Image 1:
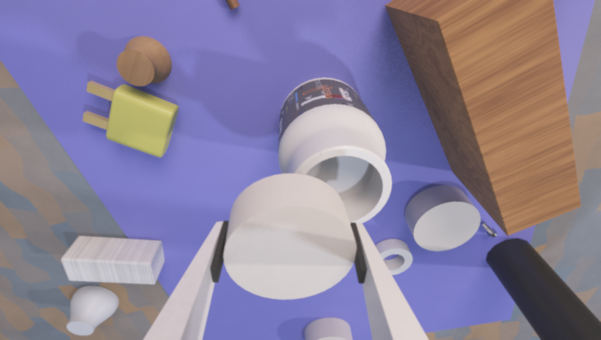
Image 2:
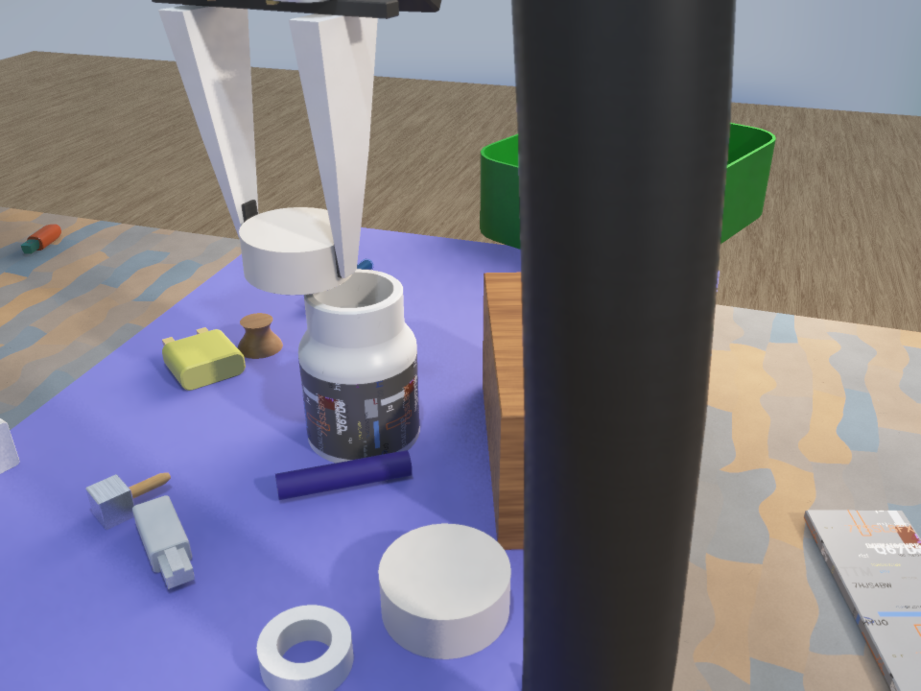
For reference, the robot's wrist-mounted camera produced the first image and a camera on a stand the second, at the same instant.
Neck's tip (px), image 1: (340, 192)
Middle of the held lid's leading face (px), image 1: (288, 221)
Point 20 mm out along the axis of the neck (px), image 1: (348, 220)
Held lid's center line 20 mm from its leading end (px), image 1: (290, 253)
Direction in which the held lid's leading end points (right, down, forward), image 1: [-0.08, -0.53, 0.84]
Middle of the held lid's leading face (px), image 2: (299, 269)
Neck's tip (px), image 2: (353, 289)
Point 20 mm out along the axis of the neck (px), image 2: (350, 252)
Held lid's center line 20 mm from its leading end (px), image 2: (296, 232)
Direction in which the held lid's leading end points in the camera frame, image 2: [-0.03, 0.85, 0.52]
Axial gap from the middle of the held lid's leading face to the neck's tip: 8.8 mm
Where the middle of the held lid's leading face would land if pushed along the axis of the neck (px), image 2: (301, 285)
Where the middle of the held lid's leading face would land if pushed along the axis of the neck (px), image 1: (288, 209)
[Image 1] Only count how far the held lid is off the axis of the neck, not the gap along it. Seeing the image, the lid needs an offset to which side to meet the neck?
The right
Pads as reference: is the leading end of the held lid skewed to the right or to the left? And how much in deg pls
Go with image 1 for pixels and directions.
Left, 4°
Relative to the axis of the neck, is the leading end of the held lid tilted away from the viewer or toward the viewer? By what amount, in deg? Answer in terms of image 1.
0°
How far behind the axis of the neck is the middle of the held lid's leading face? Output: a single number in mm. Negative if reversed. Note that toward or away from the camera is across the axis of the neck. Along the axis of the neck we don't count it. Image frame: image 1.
6.2
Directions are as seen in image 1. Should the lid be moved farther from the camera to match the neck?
No
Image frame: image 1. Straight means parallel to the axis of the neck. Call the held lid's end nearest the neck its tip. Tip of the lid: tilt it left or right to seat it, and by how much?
Right by 2°
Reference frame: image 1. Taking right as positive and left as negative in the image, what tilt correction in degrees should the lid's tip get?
2°
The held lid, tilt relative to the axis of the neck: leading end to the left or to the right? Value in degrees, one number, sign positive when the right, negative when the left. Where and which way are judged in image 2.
-2
